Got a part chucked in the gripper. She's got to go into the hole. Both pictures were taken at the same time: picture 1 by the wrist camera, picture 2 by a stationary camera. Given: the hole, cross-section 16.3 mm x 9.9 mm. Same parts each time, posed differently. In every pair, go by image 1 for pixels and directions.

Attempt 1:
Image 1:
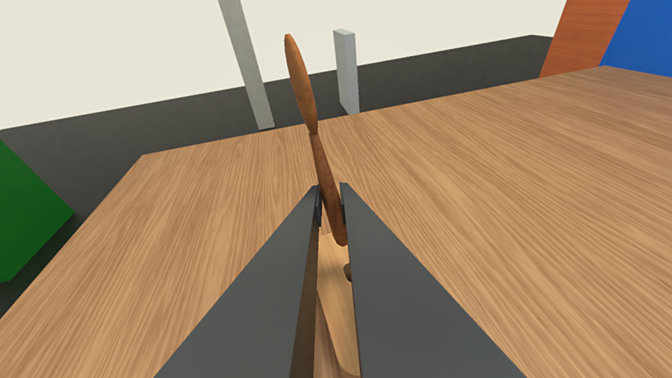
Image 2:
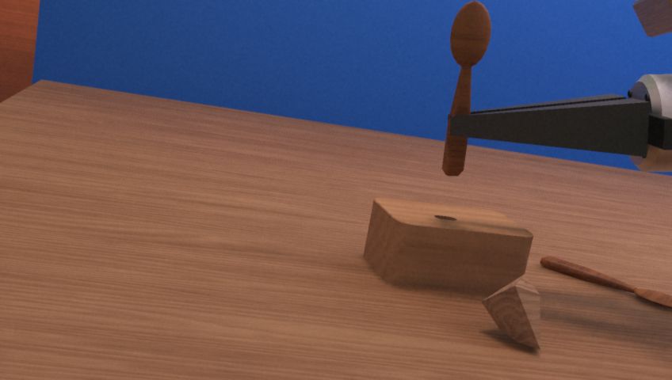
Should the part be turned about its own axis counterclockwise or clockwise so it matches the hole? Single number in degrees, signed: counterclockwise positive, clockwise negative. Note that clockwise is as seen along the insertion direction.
-3
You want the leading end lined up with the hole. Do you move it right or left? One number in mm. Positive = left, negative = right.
-3.5
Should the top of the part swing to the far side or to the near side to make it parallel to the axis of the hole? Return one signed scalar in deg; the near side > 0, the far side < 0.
+5
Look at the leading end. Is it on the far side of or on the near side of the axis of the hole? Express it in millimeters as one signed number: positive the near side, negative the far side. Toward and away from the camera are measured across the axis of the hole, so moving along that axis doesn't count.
-2.3
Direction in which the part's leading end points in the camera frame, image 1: [0.21, 0.82, 0.53]

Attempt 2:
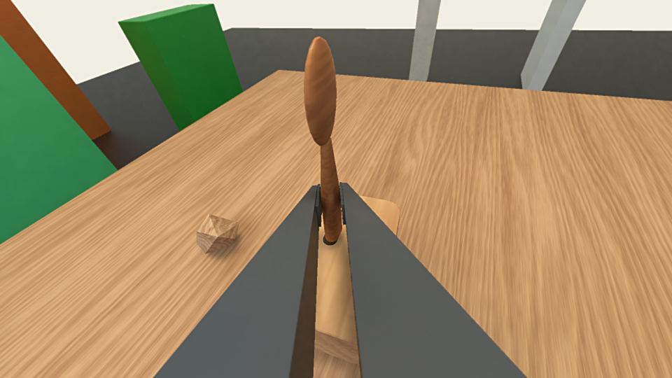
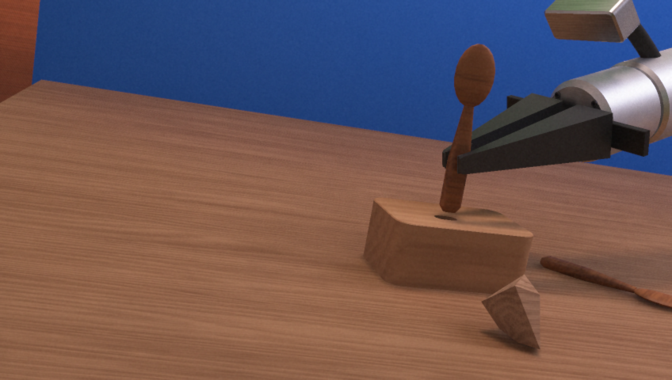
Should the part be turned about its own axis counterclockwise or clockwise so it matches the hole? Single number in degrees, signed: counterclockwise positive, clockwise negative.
+3
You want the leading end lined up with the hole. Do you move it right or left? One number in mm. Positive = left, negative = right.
+1.4
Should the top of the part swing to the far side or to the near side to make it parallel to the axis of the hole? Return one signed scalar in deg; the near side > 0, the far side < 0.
0
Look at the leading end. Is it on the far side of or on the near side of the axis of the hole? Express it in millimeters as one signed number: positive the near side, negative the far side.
+3.7
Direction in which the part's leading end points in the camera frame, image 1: [0.06, 0.72, 0.69]
